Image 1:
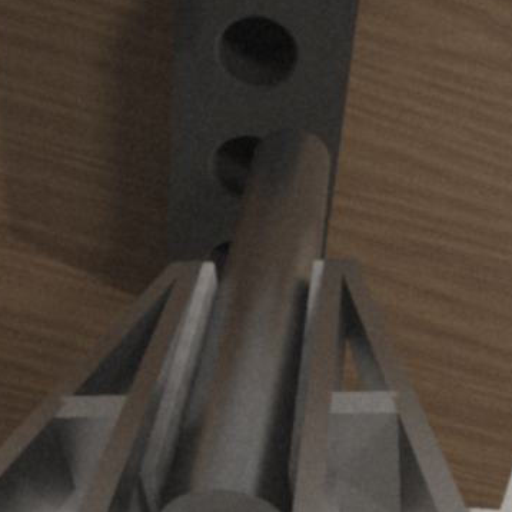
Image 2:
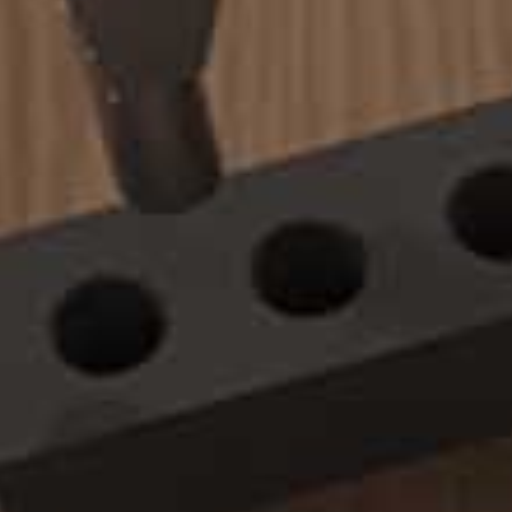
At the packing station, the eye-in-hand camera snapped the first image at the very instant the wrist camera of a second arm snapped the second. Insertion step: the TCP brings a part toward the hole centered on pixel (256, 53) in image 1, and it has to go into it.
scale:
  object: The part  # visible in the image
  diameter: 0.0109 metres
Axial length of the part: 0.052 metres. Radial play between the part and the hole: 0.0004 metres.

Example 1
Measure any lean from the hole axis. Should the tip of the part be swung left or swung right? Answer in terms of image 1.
It should be swung left.

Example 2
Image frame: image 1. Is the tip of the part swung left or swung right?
It's swung right.

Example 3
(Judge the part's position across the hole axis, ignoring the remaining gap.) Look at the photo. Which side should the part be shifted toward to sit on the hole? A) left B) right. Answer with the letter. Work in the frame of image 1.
A

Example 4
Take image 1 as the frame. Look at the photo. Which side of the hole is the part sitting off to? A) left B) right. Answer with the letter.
B

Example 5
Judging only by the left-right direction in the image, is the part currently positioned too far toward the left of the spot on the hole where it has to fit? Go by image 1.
No

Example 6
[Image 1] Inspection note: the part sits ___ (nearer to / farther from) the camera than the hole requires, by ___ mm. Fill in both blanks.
Farther from, 9.6 mm
